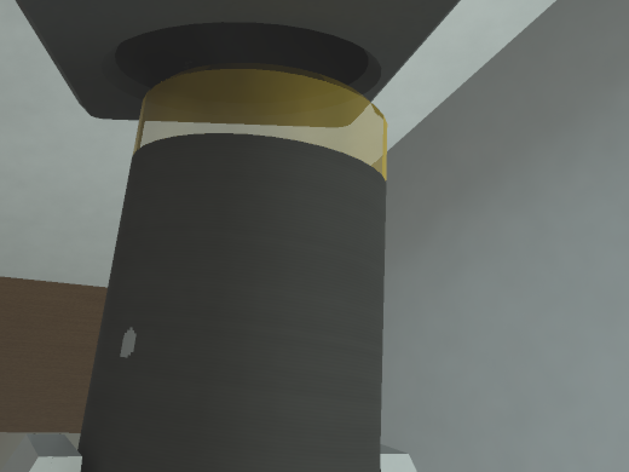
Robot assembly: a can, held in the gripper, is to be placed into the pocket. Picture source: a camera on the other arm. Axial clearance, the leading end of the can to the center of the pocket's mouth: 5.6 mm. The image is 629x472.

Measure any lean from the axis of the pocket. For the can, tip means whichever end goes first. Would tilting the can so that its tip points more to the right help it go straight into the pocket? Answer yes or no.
no

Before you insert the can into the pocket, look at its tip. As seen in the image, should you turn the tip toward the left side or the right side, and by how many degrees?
The left side, 5 degrees

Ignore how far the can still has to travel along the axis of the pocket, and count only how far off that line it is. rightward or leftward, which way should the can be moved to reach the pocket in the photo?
leftward

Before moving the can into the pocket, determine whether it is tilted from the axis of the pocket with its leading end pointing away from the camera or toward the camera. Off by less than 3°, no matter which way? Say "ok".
Away
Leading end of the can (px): [264, 113]
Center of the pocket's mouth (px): [241, 78]
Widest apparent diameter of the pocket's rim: 254 px
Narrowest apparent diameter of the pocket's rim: 84 px
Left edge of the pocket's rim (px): [116, 76]
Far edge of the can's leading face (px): [261, 149]
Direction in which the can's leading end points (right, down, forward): [0.11, -0.91, 0.39]
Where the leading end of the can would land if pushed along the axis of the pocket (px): [264, 81]
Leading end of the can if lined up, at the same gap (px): [240, 110]
